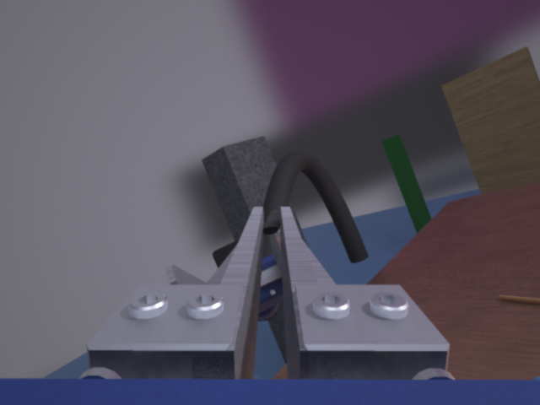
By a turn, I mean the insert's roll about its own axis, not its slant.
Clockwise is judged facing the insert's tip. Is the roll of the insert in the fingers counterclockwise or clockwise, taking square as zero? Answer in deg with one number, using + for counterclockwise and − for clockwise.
-10
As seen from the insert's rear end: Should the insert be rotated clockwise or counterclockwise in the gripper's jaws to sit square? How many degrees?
10 degrees clockwise
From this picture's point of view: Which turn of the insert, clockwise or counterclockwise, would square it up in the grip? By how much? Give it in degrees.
10 degrees clockwise
